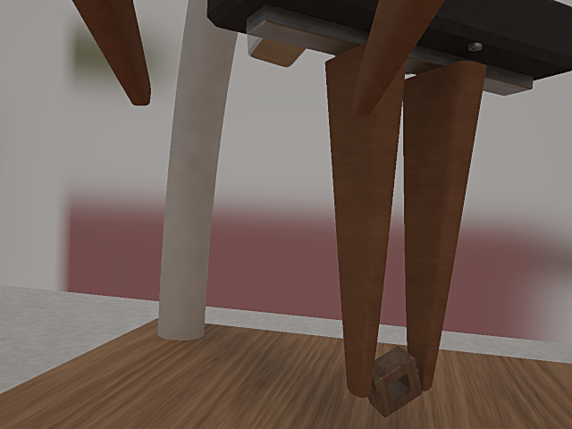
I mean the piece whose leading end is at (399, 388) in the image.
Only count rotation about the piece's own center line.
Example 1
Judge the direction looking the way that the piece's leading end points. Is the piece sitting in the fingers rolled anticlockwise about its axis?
No

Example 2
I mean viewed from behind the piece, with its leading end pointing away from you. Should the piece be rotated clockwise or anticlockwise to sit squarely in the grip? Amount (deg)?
Anticlockwise, 29.9°

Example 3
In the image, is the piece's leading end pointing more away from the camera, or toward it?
Toward

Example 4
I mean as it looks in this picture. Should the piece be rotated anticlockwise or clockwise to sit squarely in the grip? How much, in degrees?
Clockwise, 29.9°

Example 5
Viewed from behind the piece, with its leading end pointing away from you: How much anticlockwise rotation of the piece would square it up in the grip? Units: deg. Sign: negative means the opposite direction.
29.9
